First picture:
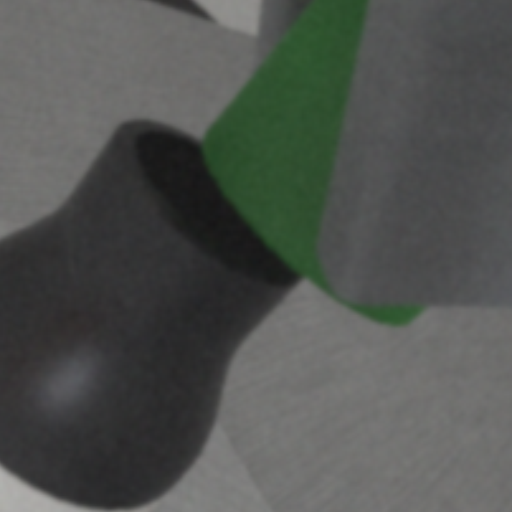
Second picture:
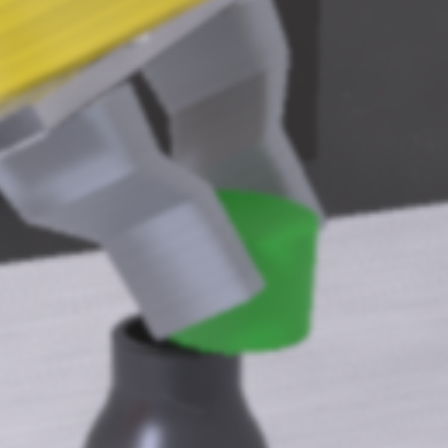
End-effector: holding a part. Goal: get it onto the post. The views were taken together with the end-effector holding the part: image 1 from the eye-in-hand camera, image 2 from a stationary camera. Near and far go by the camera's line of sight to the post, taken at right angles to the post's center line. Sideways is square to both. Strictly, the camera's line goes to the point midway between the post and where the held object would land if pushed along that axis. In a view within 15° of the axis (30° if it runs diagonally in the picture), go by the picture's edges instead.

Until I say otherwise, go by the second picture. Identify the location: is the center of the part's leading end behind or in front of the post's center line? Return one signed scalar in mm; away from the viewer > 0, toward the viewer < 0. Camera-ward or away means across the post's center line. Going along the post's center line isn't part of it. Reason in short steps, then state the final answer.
The second picture: lower end at (232, 325), post at (177, 330)
The first picture: lower end at (308, 224), post at (216, 195)
Let g be the gap along the axis, d the offset away from the second picture's camera, and s the offset to the right in the second picture
s ≈ 10.3 mm
In the second picture it looks 1.1 mm out along the axis: 0.93 g + 0.36 d = 1.1
In the first picture it looks 9.5 mm across the axis (right is positive): -0.66 d + 0.75 s = 9.5
Solving: g = 2.2 mm, d = -2.7 mm
=> -2.7
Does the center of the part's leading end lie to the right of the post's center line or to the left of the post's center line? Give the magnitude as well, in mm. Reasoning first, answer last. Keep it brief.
Lower end at (232, 325), post at (177, 330)
Gap along the axis ≈ 2.2 mm
Pushed straight on, it lands at (232, 336)
Its miss has a component of 55.4 px to the right
Scale that way ≈ 5.37 px/mm
Offset = 55.4 / 5.37 = 10.3 mm
=> 10.3 mm right
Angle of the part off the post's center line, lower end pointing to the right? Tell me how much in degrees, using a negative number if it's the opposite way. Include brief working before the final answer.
Lower end at (232, 325)
20 mm back along its center line: (239, 225)
If it were straight, that would be at (234, 225)
The difference has a component of 5.2 px to the right
At about 5.43 px/mm, that's 5.2 / 5.43 = 1.0 mm
Its rear end leans asin(1.0 / 20) = 3° that way, so its lower end points to the left
=> -3
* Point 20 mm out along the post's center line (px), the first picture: (351, 30)
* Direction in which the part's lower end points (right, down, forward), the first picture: [-0.58, 0.66, 0.48]
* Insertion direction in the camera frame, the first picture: [-0.55, 0.66, 0.51]
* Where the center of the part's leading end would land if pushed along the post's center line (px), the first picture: (294, 238)
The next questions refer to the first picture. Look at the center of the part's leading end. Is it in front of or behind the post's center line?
Behind
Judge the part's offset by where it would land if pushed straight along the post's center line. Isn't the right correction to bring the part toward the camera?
Yes
